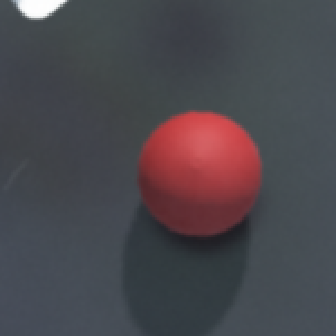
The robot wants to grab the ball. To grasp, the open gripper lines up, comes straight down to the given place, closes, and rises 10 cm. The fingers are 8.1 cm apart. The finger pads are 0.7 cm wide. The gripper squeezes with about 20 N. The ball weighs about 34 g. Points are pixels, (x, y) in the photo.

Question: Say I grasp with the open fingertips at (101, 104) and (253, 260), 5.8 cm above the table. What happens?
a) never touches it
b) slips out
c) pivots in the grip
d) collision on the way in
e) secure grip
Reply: a
